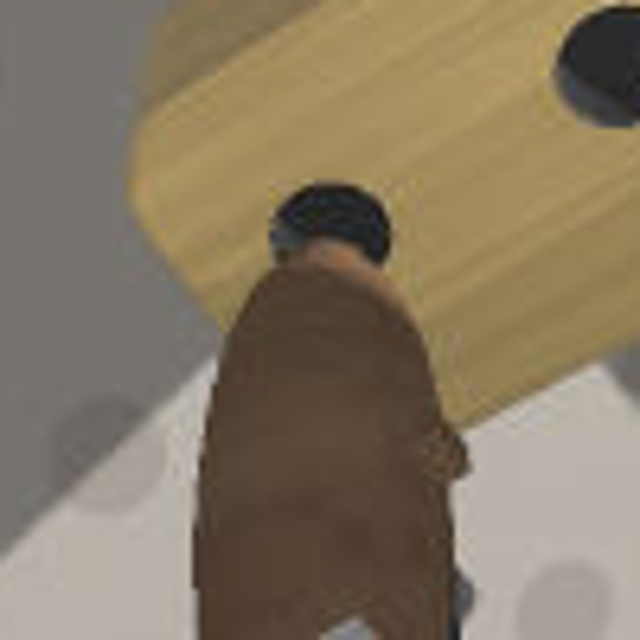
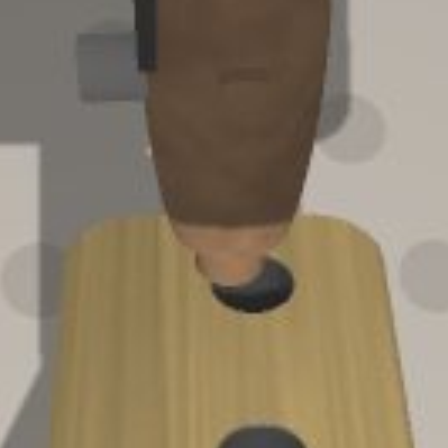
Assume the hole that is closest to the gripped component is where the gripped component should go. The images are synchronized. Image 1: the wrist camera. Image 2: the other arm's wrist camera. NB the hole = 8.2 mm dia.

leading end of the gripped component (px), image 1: (325, 282)
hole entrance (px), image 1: (331, 237)
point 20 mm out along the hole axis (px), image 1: (330, 403)
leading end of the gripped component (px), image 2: (229, 263)
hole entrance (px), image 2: (252, 283)
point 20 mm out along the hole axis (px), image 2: (258, 119)
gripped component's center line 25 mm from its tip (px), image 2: (233, 47)
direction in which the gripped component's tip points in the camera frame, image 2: [-0.01, 0.61, 0.79]
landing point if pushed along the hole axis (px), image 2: (229, 270)
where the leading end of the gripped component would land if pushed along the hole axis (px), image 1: (325, 275)
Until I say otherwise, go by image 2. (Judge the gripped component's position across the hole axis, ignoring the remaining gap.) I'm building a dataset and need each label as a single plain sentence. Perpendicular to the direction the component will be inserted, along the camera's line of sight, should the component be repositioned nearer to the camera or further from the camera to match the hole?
It should be repositioned nearer to the camera.
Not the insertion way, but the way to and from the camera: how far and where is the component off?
1.8 mm too far from the camera
